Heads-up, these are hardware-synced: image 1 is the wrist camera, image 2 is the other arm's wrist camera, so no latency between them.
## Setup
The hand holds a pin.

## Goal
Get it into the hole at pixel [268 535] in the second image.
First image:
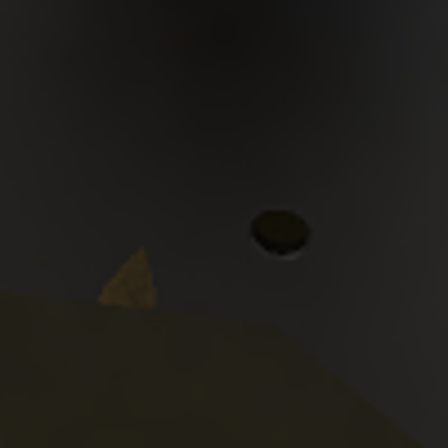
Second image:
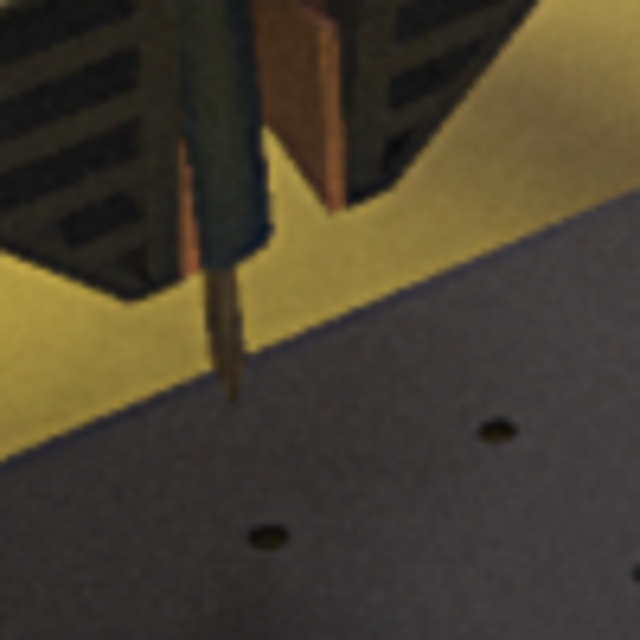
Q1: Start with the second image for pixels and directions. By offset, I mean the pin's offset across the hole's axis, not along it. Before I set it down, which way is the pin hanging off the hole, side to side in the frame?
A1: Left

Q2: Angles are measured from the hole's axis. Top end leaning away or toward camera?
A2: away

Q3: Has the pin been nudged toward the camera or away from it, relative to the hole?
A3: Away from it

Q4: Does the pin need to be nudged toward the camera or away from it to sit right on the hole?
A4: Toward it
